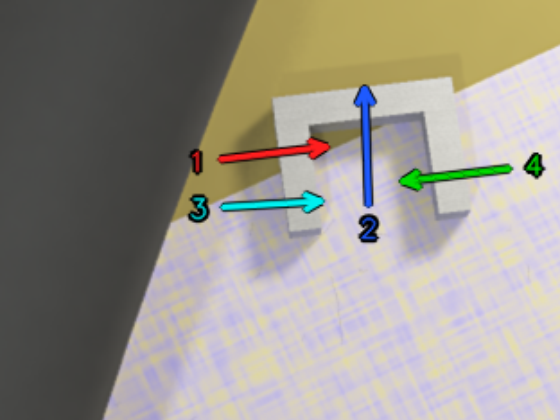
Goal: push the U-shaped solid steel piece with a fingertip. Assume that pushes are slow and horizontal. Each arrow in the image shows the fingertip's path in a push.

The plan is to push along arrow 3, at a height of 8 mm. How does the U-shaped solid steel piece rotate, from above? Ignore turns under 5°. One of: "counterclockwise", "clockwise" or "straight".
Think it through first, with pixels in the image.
The push goes from (223, 207) to (320, 201).
In the image, it goes mostly right.
The center of mass is at (367, 142).
The push's line passes below the center of mass.
Pushing right, below the center of mass, turns it counterclockwise.
Answer: counterclockwise
